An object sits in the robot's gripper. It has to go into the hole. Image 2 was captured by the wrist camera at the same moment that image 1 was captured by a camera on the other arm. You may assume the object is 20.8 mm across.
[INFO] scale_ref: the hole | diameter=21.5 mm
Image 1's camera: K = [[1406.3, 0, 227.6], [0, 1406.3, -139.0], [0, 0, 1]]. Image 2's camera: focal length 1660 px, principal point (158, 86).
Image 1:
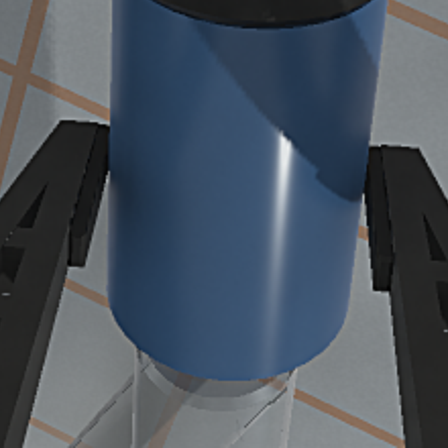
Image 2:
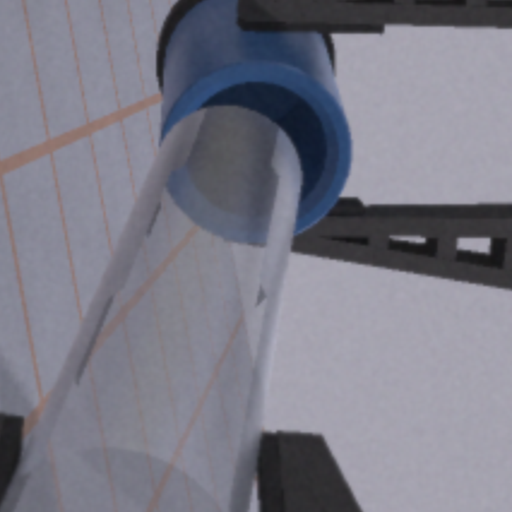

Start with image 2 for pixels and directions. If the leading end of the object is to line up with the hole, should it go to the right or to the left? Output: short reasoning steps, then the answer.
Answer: Tip at (228, 174), hole at (255, 153)
Gap along the axis ≈ 12.1 mm
Pushed straight in, it lands at (226, 147)
Its miss has a component of 28.4 px to the left
Scale that way ≈ 6.73 px/mm
Offset = 28.4 / 6.73 = 4.2 mm
So: Right
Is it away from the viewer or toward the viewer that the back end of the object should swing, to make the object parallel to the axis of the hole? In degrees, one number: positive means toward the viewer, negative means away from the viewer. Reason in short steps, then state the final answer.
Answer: Tip at (228, 174)
50 mm back along its center line: (186, 313)
If it were straight, that would be at (236, 321)
The difference has a component of 10.7 px toward the viewer
At about 8.16 px/mm, that's 10.7 / 8.16 = 1.3 mm
Its back end leans asin(1.3 / 50) = 1° that way, so its tip points away from the viewer
So: -1
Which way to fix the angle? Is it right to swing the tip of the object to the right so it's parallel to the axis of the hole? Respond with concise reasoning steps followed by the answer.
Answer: Tip at (228, 174)
50 mm back along its center line: (186, 313)
If it were straight, that would be at (236, 321)
The difference has a component of 48.8 px to the left
At about 8.86 px/mm, that's 48.8 / 8.86 = 5.5 mm
Its back end leans asin(5.5 / 50) = 6° that way, so its tip points to the right
So: No
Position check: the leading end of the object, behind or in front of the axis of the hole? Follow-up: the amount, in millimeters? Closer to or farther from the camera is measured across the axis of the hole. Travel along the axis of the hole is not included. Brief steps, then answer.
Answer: Image 2: tip at (228, 174), hole at (255, 153)
Image 1: tip at (218, 333), hole at (227, 287)
Let g be the gap along the axis, d the offset away from image 2's camera, and s the offset to the right in image 2
s ≈ -4.2 mm
In image 2 it looks 2.4 mm out along the axis: 0.32 g + 0.95 d + 0.02 s = 2.4
In image 1 it looks 5.6 mm out along the axis: 0.71 g + 0.11 d + 0.69 s = 5.6
Solving: g = 12.2 mm, d = -1.5 mm
So: In front, 1.5 mm
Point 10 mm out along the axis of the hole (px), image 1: (223, 348)
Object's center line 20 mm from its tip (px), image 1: (210, 428)
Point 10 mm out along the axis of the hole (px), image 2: (258, 176)
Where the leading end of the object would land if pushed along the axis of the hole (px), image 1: (223, 260)
